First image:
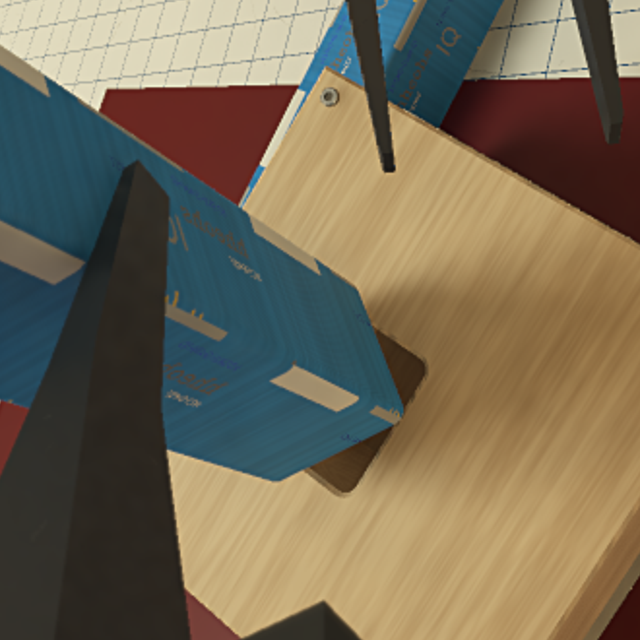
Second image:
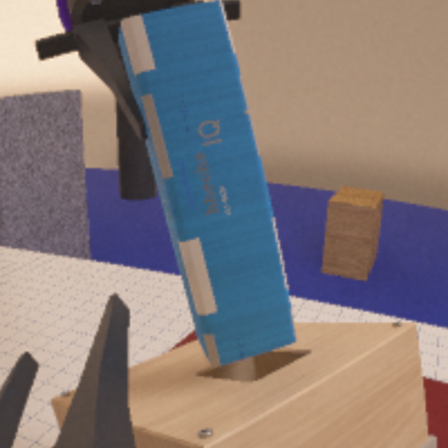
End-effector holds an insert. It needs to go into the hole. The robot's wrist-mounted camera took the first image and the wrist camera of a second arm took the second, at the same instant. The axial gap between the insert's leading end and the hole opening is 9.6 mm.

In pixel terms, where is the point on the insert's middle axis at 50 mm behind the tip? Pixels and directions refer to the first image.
(172, 314)

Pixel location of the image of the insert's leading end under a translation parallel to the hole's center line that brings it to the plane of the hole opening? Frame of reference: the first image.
(331, 383)

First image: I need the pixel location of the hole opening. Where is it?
(327, 388)

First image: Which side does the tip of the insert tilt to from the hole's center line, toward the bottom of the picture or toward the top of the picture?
Down

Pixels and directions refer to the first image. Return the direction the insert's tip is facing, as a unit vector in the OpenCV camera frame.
[0.45, 0.31, 0.84]

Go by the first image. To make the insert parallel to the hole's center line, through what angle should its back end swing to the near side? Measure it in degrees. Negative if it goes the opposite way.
+4

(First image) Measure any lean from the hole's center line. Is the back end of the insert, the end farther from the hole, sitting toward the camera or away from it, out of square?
Away from it

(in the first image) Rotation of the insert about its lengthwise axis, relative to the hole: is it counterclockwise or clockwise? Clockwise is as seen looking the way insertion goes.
Clockwise

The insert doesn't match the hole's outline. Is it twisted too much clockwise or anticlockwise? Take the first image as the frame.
clockwise

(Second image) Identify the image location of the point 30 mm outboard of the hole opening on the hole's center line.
(235, 283)

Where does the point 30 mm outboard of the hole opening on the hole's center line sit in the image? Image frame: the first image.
(260, 382)

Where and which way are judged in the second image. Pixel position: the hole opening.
(253, 362)

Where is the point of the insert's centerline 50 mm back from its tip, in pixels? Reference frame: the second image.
(213, 205)

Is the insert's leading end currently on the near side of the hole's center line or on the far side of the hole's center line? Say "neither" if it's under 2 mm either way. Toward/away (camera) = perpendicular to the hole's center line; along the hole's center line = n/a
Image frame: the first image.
neither

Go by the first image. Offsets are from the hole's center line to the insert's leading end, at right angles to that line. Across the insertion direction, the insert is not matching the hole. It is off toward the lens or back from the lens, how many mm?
Toward the lens, 0.8 mm.

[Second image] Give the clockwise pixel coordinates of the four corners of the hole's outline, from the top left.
(194, 374), (253, 347), (312, 350), (252, 381)

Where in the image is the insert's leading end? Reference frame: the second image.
(244, 339)

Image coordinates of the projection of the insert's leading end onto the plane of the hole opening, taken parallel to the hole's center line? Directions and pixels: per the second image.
(250, 364)

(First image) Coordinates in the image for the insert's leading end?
(312, 381)

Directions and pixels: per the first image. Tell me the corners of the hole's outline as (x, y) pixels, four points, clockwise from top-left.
(309, 283), (429, 365), (347, 498), (233, 410)

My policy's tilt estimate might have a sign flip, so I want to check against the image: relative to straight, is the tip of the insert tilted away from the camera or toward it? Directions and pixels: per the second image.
The tip is tilted away from the camera.
